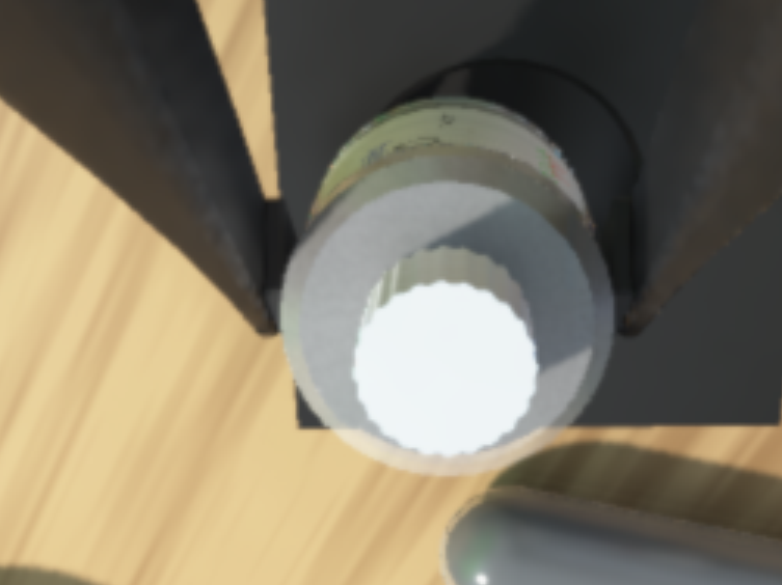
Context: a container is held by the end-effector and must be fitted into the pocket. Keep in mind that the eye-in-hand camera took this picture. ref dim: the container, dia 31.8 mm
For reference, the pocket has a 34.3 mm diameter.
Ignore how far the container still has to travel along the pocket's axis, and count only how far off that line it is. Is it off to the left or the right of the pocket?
left
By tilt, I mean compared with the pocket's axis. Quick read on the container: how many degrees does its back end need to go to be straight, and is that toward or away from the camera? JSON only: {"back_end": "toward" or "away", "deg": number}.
{"back_end": "away", "deg": 11.2}
